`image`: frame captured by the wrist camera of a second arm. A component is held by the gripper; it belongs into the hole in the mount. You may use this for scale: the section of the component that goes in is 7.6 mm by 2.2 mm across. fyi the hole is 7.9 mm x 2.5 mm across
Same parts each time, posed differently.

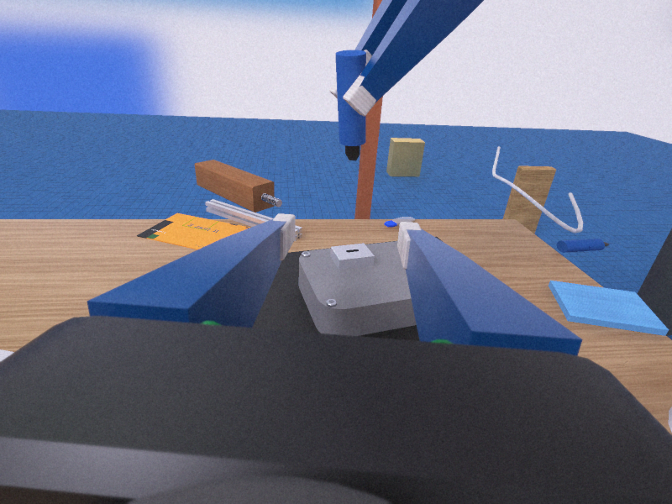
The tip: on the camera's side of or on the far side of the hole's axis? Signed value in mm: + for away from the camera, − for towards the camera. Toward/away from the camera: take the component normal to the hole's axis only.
-1.3

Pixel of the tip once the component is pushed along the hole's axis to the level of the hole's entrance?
(345, 251)

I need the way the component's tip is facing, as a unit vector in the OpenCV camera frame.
[0.05, 0.75, 0.65]

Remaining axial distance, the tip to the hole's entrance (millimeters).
53.8 mm

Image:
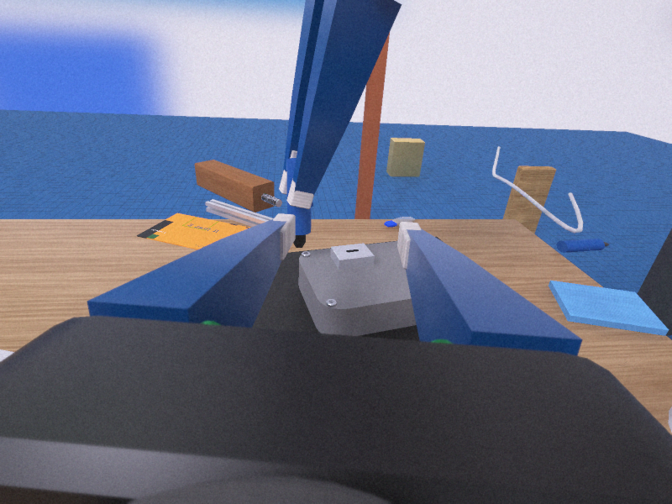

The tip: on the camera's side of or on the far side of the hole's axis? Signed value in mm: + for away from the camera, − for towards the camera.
-2.1

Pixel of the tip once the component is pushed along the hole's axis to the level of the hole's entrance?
(299, 249)

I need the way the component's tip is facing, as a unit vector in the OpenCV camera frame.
[-0.05, 0.88, 0.47]

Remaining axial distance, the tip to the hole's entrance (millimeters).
1.8 mm

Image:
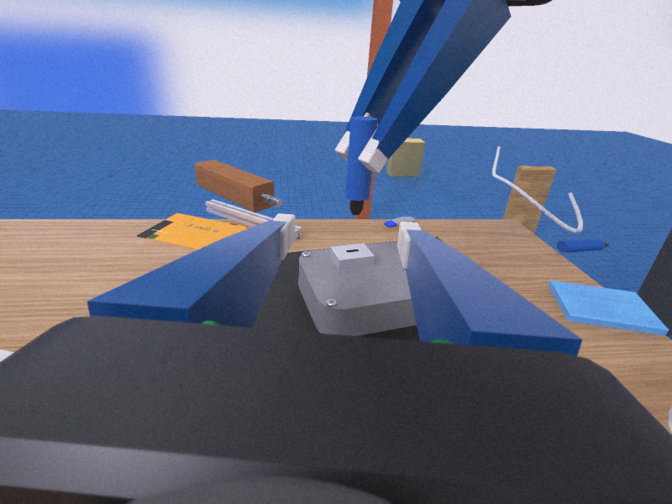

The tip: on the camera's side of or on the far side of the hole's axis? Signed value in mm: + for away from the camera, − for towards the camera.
-3.7

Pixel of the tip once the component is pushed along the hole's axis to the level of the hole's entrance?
(352, 253)

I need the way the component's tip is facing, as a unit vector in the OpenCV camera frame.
[-0.06, 0.87, 0.48]

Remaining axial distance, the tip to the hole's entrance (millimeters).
24.7 mm

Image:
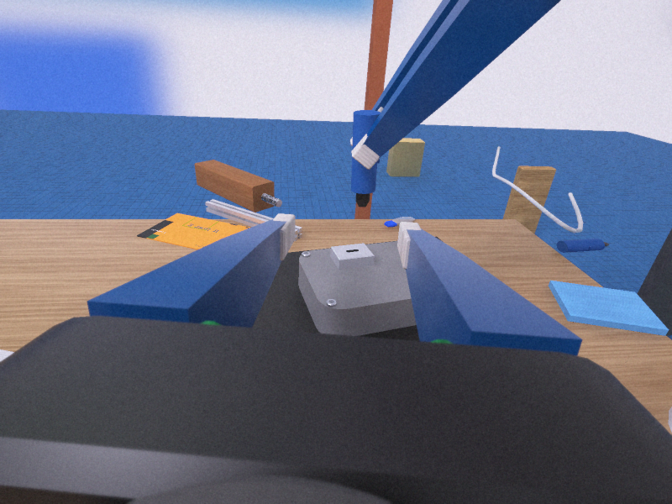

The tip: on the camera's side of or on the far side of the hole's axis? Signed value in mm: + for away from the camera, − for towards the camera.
1.6

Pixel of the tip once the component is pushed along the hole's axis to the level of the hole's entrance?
(358, 250)

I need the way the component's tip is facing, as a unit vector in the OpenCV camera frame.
[-0.01, 0.83, 0.56]

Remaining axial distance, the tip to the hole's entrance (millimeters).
27.6 mm

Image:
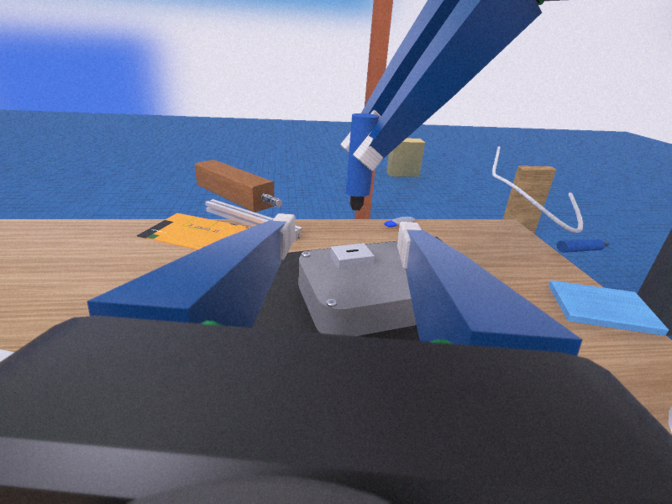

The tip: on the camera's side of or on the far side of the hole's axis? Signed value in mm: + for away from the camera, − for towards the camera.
0.0

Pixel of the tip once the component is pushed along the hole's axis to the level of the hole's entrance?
(352, 250)

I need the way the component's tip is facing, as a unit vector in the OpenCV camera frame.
[-0.06, 0.86, 0.50]

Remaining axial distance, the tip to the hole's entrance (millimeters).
25.7 mm

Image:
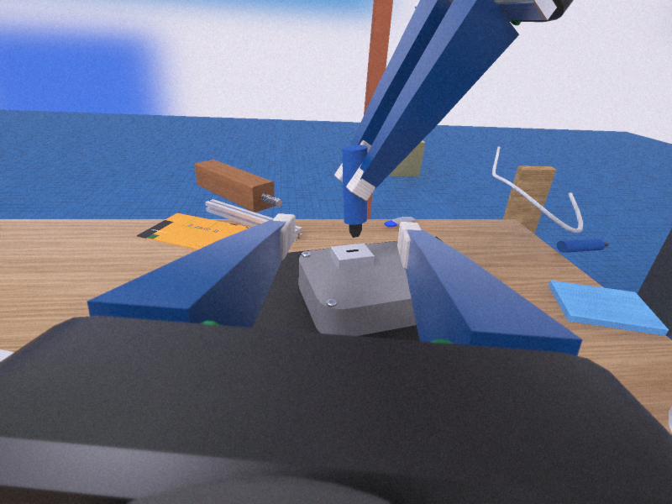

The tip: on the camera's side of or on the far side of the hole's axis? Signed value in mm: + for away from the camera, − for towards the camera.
-1.9

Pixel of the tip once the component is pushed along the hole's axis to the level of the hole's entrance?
(354, 252)

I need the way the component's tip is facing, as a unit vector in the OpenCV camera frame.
[0.03, 0.87, 0.49]

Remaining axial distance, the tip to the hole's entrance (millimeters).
10.3 mm

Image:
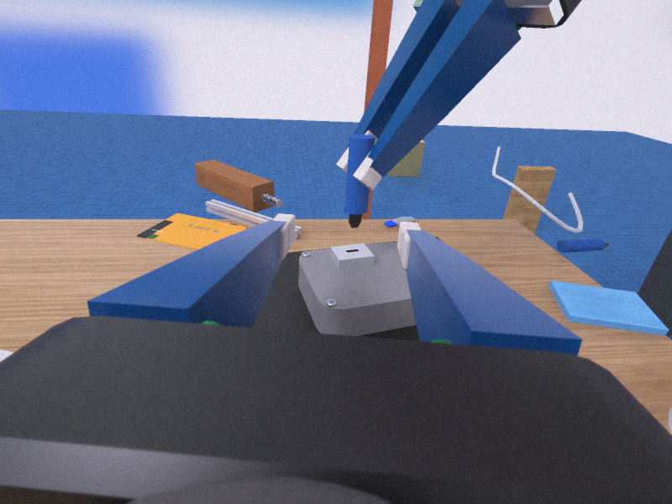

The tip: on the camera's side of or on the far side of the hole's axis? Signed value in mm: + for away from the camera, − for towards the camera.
0.0

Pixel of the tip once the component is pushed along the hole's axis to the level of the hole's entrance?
(352, 250)

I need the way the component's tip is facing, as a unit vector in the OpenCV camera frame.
[-0.06, 0.87, 0.48]

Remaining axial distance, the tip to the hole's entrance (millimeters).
15.2 mm

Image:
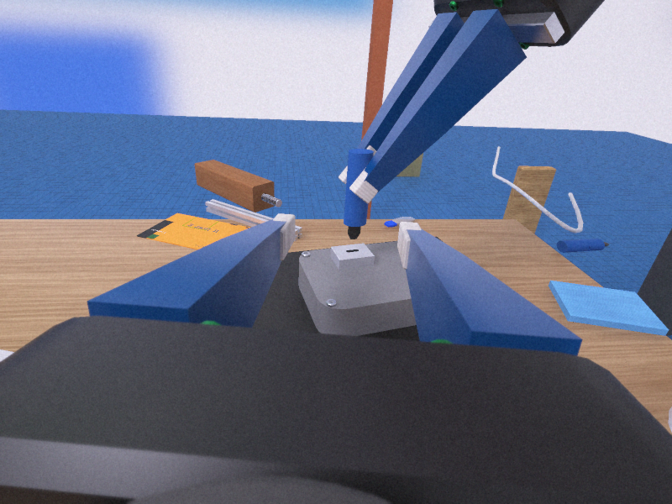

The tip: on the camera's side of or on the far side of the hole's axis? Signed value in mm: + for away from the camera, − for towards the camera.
0.0

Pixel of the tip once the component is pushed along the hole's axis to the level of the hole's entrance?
(352, 250)

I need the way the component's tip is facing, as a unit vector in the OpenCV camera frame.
[-0.06, 0.87, 0.48]

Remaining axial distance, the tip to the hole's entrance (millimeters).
7.9 mm
